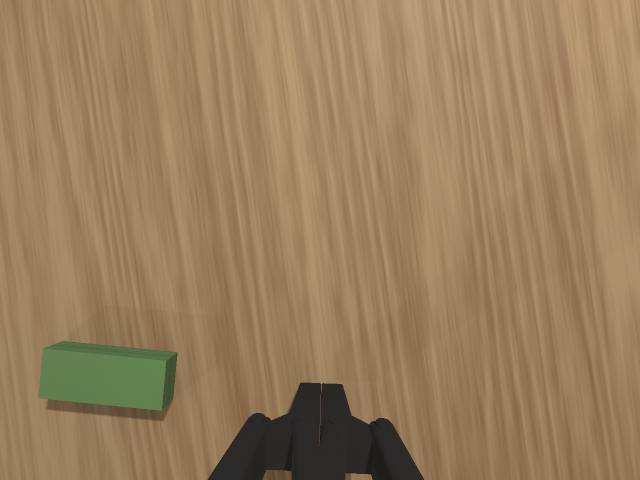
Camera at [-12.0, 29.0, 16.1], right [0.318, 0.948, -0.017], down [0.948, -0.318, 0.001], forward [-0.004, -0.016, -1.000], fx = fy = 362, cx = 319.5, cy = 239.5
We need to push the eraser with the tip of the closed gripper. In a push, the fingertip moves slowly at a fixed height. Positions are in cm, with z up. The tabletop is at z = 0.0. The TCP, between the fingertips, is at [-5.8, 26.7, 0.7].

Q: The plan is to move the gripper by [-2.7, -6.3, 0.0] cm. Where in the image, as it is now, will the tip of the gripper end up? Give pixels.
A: [161, 381]

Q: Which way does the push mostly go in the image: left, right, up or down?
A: left

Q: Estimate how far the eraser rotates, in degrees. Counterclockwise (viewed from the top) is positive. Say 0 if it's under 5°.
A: 0

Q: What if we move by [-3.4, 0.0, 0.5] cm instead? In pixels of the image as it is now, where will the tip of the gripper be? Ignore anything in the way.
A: [294, 323]

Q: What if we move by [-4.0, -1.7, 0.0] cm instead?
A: [252, 321]
